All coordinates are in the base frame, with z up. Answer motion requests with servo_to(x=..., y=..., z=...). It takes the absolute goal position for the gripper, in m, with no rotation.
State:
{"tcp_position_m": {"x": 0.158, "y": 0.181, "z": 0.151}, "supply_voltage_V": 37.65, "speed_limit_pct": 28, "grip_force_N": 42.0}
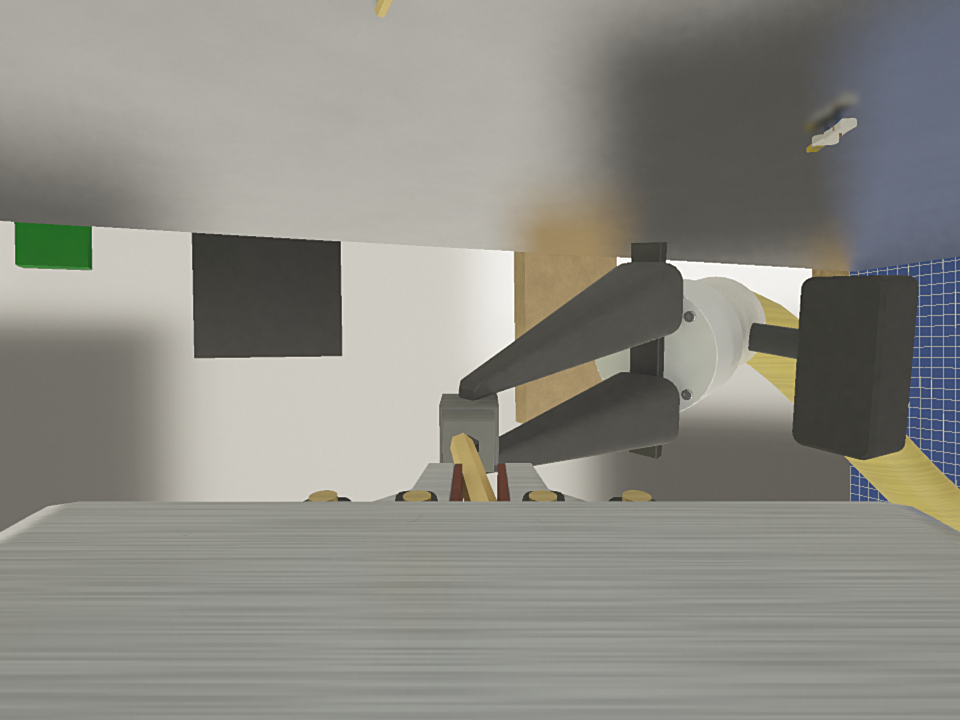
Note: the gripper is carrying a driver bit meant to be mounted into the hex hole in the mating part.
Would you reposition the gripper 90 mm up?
servo_to(x=0.158, y=0.181, z=0.241)
